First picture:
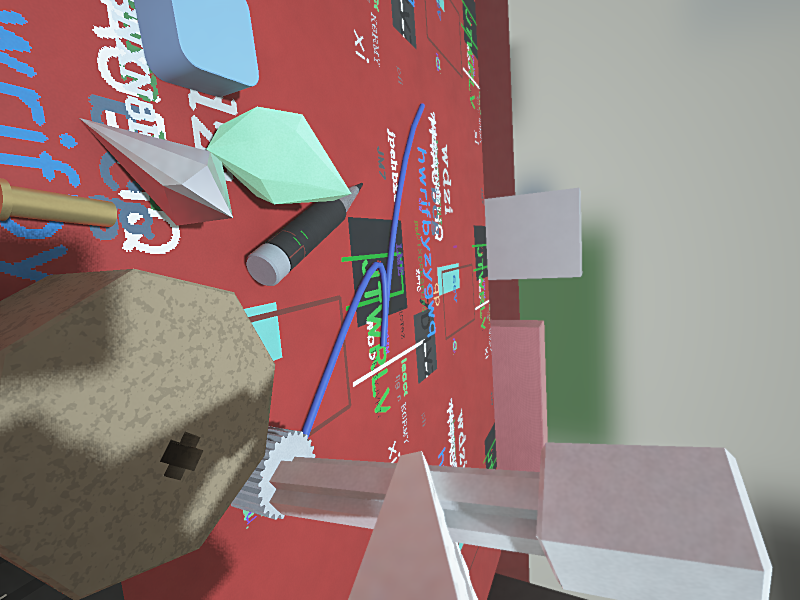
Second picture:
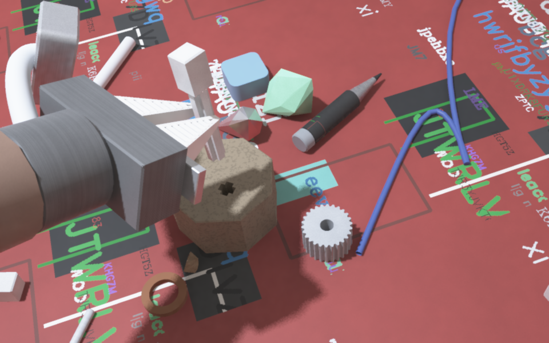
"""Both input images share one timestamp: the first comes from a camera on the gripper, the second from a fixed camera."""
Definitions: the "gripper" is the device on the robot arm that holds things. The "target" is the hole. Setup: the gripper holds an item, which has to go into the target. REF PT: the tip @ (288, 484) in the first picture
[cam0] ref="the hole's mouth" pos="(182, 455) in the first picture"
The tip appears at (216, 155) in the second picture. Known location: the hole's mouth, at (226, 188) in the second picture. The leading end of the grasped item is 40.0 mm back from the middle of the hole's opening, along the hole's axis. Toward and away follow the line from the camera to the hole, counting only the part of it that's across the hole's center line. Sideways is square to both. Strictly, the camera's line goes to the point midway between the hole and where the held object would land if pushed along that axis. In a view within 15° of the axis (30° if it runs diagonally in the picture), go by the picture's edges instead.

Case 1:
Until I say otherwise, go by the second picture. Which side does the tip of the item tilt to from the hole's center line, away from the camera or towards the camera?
Towards
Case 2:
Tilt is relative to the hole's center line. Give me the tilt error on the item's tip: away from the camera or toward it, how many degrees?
Toward the camera, 8°
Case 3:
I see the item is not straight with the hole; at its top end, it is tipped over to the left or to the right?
It is tipped to the left.
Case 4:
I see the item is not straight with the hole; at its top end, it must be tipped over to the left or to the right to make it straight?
It must be tipped to the right.
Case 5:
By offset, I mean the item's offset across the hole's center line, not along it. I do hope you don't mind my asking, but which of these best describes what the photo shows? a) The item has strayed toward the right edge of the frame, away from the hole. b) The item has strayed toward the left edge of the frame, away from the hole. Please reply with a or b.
b
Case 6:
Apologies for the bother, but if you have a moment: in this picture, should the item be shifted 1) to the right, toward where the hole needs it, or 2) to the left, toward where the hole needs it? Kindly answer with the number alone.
1
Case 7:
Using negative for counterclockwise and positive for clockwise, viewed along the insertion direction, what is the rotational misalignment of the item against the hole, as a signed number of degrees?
+20°
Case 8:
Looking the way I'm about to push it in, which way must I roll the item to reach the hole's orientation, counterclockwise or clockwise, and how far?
Counterclockwise, 20°.
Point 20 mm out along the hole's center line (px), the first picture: (232, 467)
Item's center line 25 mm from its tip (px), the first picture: (375, 494)
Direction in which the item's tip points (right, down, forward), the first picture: [-0.87, 0.14, 0.48]
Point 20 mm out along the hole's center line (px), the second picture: (222, 172)
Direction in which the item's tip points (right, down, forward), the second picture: [0.14, 0.70, 0.70]
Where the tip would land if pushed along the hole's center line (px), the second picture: (225, 189)
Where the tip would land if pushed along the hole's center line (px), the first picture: (179, 457)
